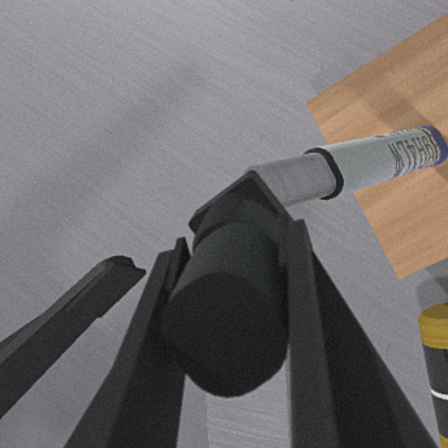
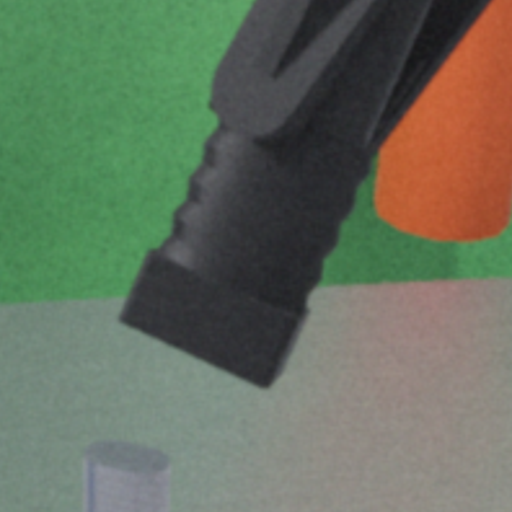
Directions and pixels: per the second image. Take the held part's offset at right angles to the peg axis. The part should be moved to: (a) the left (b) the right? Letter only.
a

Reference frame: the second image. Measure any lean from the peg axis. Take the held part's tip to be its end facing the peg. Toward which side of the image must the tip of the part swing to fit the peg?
Right

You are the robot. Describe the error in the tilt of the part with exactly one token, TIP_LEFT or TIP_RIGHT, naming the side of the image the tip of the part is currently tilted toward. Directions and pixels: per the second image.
TIP_LEFT

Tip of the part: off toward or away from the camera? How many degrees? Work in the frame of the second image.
Toward, 15.0°

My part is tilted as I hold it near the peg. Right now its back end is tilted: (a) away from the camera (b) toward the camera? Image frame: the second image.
a
